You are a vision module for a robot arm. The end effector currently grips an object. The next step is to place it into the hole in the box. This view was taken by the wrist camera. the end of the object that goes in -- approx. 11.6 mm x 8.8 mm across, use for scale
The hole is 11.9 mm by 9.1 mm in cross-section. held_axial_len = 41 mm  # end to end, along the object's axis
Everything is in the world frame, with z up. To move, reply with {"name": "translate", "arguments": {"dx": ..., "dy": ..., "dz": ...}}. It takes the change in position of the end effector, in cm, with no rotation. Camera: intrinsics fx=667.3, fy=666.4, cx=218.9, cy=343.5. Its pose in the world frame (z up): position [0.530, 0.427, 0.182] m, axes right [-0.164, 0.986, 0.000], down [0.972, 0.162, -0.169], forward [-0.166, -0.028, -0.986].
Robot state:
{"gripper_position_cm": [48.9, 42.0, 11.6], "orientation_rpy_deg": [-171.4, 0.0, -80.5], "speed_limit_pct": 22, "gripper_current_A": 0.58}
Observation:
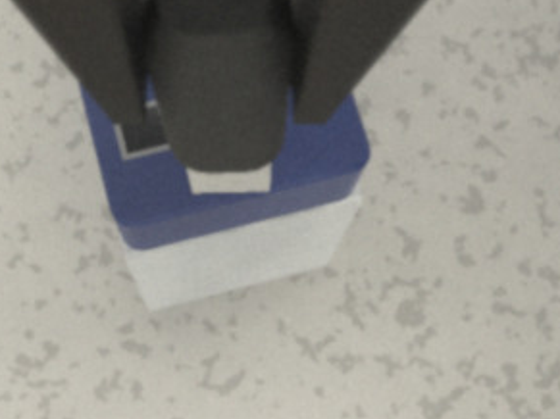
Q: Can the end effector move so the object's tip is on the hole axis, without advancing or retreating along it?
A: {"name": "translate", "arguments": {"dx": -2.1, "dy": -2.0, "dz": 0.0}}
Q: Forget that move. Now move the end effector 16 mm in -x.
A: {"name": "translate", "arguments": {"dx": -1.6, "dy": 0.0, "dz": 0.0}}
